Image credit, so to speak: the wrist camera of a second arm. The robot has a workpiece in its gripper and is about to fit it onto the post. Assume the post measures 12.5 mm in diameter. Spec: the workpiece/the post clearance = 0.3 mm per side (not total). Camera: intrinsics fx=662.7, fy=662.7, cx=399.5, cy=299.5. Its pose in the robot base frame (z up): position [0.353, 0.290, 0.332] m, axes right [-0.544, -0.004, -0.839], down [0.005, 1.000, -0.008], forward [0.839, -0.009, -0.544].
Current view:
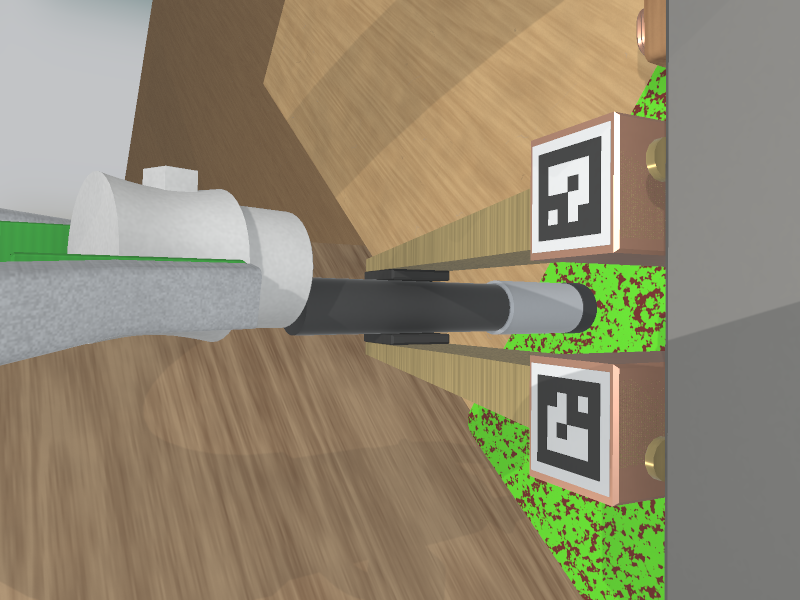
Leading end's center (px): (282,270)
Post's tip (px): (292,306)
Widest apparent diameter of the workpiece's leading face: 116 px
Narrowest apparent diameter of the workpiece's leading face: 60 px
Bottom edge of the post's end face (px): (291,335)
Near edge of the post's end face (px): (306,307)
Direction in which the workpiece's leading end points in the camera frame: [0.76, 0.03, 0.65]
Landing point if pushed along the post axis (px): (297,270)
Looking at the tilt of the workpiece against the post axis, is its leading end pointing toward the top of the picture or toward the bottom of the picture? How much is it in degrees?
1° down
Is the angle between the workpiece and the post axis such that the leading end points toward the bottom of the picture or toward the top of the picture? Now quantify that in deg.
1° down
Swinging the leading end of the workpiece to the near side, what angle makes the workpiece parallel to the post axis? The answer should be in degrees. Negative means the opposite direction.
4
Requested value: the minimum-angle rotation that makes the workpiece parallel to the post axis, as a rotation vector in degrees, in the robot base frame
[-1, 4, 0]
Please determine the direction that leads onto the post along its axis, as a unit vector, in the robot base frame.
[0.06, 0.00, -1.00]
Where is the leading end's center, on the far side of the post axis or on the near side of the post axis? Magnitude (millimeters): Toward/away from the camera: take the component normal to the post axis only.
2 mm to the near side
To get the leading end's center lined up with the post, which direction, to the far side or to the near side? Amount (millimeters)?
2 mm to the far side
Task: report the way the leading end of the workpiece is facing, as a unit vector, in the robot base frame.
[0.14, 0.02, -0.99]
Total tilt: 4°
